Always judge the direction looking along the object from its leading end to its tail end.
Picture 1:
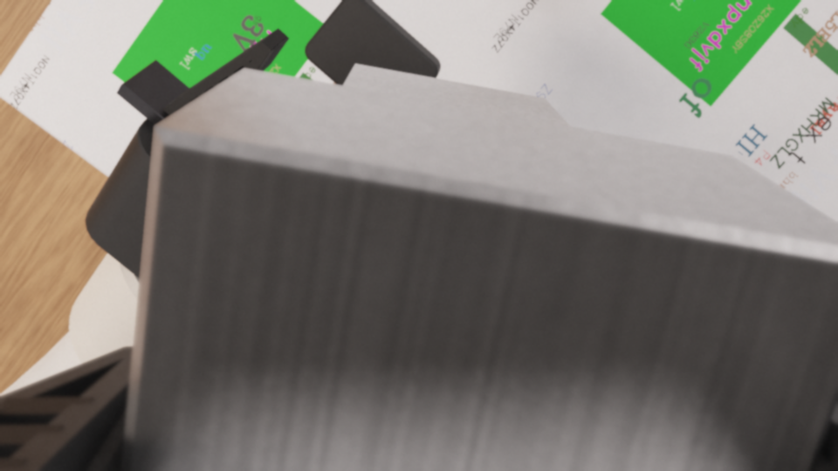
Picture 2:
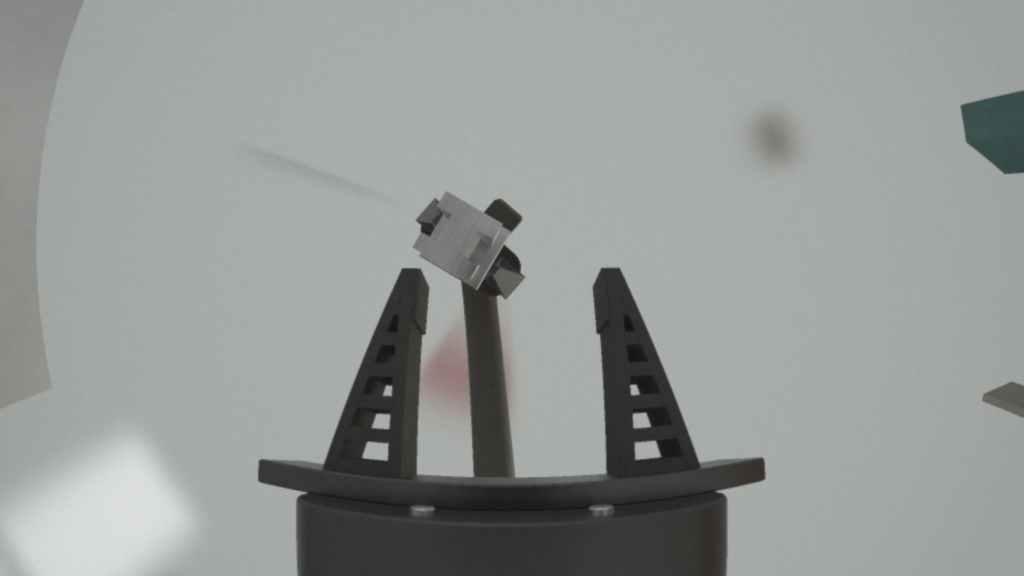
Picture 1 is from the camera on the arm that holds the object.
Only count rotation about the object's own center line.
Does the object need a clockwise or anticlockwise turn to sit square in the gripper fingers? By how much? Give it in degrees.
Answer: Clockwise, 11 deg
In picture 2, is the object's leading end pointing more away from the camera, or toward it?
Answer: Toward
